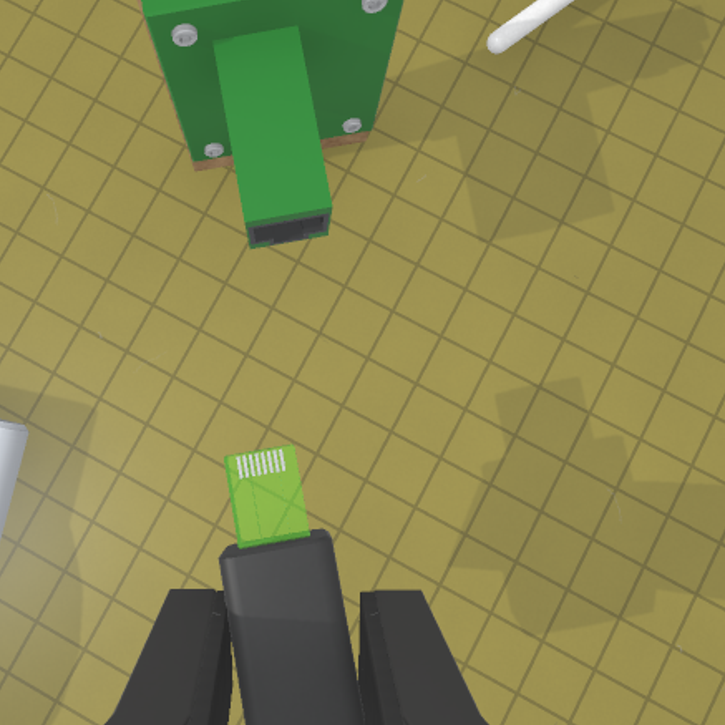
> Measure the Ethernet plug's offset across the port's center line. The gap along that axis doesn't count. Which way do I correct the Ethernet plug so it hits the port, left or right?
right
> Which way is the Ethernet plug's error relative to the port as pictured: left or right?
Left
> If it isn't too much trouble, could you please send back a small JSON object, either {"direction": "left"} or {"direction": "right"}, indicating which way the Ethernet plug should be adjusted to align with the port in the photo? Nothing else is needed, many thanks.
{"direction": "right"}
